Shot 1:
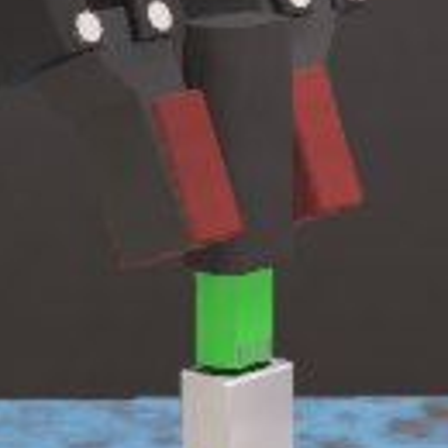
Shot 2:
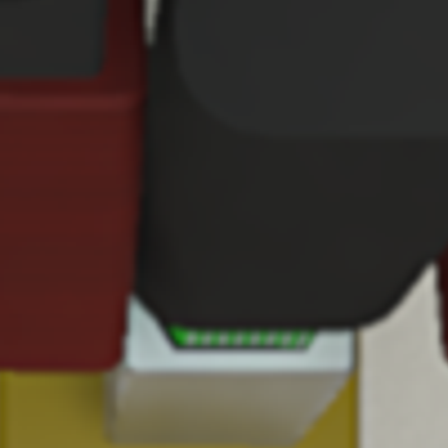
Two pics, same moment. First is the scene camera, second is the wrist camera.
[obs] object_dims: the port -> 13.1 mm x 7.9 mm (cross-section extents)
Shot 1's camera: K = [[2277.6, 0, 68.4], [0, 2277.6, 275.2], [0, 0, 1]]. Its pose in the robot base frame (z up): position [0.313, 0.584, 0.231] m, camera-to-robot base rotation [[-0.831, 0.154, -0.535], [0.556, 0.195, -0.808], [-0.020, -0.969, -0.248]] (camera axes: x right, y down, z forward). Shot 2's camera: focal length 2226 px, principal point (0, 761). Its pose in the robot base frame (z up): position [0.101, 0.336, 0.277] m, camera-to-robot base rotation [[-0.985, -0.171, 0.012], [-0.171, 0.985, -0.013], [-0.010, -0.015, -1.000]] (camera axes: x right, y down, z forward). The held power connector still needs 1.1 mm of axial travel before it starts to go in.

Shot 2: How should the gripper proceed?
It's lined up and straight, so guide it straight in.

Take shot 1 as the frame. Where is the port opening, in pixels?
(237, 366)

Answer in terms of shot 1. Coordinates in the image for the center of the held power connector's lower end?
(238, 359)

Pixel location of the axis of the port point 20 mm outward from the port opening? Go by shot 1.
(237, 248)

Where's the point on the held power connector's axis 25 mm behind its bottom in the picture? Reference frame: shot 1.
(237, 211)

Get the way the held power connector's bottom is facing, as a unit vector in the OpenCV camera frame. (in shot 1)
[0.02, 0.97, 0.25]

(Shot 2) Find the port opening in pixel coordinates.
(240, 295)

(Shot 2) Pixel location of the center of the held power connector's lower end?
(243, 294)

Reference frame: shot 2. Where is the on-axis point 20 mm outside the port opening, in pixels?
(272, 221)

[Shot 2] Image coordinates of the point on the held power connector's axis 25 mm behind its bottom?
(285, 196)

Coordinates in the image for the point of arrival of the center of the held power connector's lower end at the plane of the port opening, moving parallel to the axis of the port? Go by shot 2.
(241, 297)

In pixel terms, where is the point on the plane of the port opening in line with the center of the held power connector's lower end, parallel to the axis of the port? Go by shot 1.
(238, 366)
